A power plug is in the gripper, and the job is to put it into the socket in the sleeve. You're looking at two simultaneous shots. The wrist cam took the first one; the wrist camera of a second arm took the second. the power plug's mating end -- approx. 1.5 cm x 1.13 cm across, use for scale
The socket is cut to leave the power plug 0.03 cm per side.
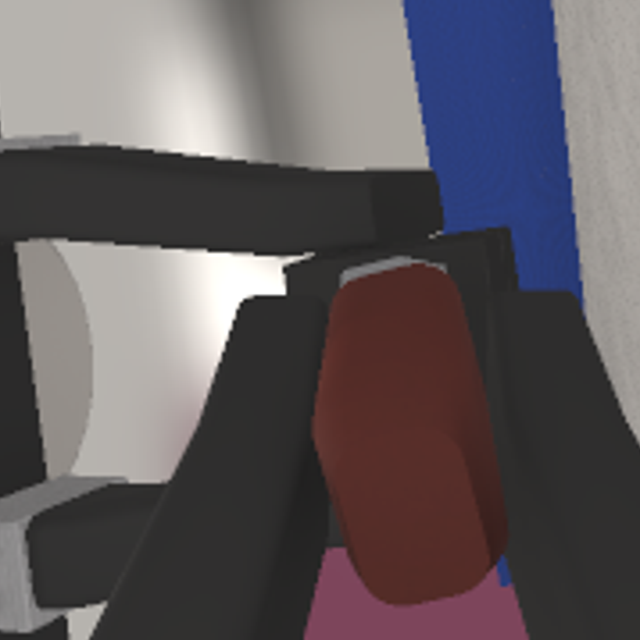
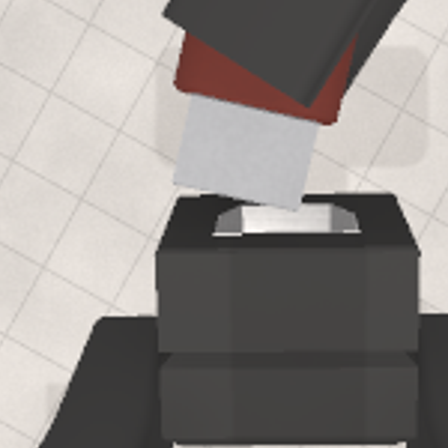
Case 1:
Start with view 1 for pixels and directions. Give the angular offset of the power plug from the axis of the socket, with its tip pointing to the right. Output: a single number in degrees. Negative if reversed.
-13
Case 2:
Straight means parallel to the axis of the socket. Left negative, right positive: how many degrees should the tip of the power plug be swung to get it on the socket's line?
13°
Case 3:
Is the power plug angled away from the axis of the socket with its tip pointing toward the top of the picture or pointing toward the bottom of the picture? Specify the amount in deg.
12° up
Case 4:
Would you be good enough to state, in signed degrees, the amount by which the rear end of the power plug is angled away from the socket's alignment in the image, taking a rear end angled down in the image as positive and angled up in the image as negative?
+12°
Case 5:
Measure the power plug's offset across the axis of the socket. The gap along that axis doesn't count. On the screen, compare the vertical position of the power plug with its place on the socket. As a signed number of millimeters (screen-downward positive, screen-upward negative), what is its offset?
-6.7 mm
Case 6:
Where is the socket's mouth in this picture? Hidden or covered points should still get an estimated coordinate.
(398, 373)
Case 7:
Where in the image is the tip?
(407, 319)
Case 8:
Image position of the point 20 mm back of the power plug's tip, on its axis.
(409, 390)
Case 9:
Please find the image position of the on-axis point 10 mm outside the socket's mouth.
(377, 390)
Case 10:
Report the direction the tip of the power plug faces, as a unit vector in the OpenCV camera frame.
[0.03, -0.20, 0.98]
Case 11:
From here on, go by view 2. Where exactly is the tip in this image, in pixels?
(233, 194)
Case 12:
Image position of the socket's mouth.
(286, 218)
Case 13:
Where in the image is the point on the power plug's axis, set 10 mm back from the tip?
(251, 113)
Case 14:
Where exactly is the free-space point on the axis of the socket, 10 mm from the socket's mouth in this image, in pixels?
(285, 135)
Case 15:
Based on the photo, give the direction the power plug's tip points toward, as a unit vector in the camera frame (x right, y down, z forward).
[-0.23, 0.97, 0.04]
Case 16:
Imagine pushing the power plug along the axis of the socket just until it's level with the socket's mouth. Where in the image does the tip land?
(233, 213)
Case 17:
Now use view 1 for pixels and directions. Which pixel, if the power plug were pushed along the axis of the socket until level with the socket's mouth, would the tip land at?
(411, 316)
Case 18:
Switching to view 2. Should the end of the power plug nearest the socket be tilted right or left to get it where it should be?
right
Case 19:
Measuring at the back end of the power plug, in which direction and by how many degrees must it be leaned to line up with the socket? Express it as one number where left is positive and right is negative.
+14°
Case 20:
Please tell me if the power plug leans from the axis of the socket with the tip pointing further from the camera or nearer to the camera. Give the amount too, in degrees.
11° nearer
